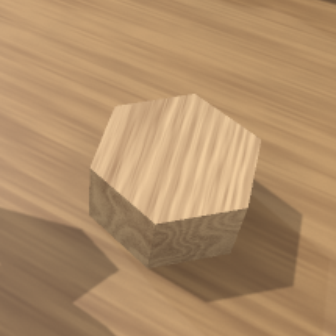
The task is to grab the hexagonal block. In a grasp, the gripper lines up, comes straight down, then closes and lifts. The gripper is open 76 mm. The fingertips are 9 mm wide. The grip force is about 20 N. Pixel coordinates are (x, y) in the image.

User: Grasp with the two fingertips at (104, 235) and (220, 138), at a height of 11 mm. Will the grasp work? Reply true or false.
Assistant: true
